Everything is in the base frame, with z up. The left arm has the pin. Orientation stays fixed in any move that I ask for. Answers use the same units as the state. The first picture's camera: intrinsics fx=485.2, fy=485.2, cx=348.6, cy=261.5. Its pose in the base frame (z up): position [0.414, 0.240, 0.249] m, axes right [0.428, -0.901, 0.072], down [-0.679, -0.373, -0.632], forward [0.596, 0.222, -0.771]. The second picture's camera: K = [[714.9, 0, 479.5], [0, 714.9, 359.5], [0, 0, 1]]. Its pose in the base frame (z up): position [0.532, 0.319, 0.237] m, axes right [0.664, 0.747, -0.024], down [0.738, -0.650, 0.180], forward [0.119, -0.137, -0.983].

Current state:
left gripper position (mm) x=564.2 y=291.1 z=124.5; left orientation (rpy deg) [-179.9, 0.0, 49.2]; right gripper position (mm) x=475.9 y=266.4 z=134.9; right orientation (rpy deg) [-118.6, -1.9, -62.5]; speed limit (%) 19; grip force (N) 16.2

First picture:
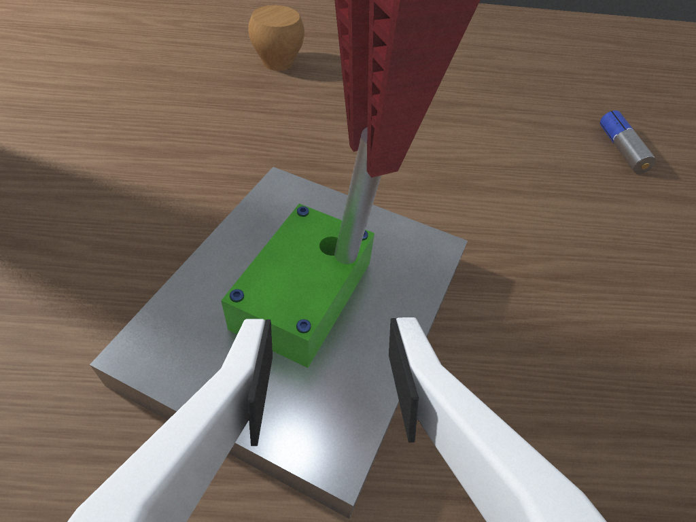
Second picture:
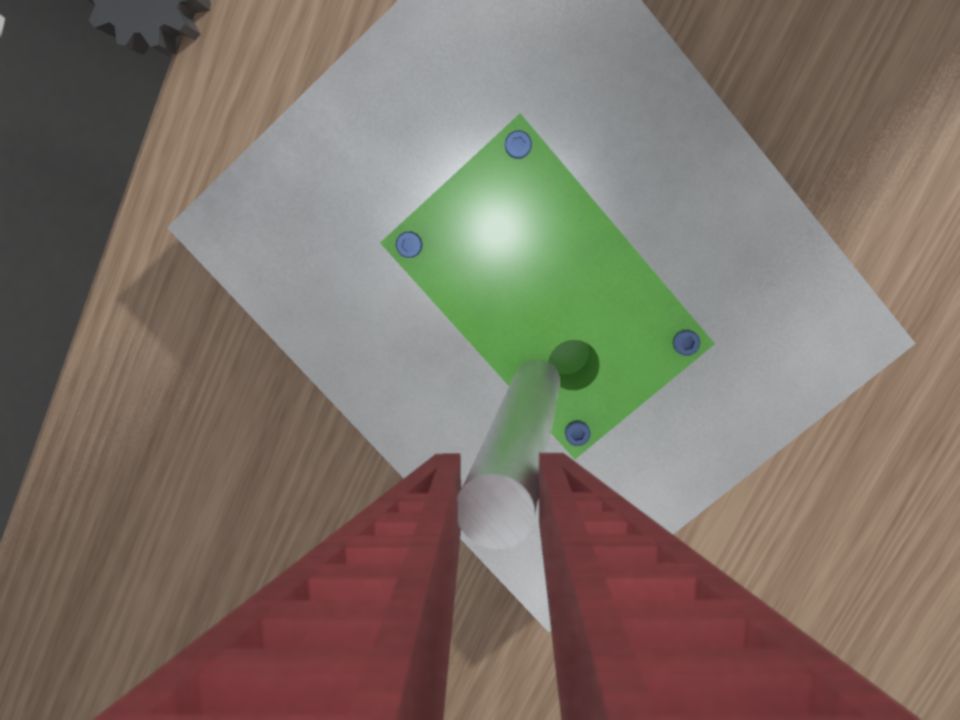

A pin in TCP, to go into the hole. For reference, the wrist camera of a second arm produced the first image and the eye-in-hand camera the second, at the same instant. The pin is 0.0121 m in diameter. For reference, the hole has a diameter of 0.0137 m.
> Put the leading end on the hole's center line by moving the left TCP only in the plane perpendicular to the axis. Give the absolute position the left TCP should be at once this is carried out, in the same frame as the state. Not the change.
x=567.7 y=301.0 z=124.5
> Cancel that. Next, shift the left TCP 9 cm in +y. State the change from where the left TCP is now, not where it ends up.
x=0.0 y=90.0 z=0.0
